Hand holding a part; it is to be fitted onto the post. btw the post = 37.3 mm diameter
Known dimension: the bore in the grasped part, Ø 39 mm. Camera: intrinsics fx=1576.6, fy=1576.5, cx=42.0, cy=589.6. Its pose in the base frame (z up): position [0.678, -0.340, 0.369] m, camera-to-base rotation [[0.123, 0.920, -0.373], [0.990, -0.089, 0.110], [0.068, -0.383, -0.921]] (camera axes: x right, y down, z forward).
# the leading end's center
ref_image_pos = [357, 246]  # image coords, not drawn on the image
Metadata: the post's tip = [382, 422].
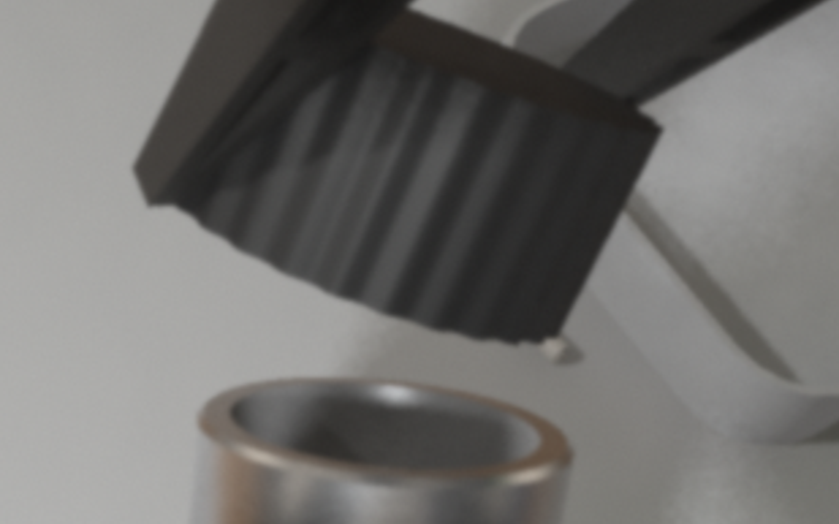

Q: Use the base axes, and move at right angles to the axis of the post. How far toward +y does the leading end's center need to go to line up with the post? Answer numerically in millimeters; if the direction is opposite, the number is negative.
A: 1.5

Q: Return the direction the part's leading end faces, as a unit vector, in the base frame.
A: [0.55, -0.33, -0.77]

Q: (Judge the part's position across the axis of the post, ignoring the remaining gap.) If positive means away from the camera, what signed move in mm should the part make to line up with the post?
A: -7.9 mm

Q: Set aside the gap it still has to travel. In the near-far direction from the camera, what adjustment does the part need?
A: Move it nearer the camera.

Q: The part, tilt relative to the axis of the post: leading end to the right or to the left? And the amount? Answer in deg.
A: 17° left

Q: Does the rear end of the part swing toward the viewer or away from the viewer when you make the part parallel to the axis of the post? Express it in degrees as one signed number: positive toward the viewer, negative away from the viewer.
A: -4

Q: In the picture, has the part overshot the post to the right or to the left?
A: It has overshot to the left.

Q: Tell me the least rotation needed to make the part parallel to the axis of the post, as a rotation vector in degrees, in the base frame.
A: [10, -9, 11]

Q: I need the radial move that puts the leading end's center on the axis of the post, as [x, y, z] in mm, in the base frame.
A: [6.5, 1.5, 6.3]

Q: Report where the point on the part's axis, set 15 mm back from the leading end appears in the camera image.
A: [419, 102]

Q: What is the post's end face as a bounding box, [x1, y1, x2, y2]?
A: [204, 376, 566, 478]

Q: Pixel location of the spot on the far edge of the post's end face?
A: [385, 379]

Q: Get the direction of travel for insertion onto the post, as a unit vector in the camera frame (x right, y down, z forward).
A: [-0.04, 0.92, 0.38]

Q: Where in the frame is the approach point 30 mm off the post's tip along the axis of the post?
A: [421, 112]

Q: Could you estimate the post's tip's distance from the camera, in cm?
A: 16.3 cm

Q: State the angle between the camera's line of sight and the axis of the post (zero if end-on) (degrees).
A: 75

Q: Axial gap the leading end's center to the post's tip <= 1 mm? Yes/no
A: No

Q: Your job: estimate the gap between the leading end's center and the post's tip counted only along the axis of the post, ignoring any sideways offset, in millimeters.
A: 15.9

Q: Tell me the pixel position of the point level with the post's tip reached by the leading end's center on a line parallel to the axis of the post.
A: [340, 398]
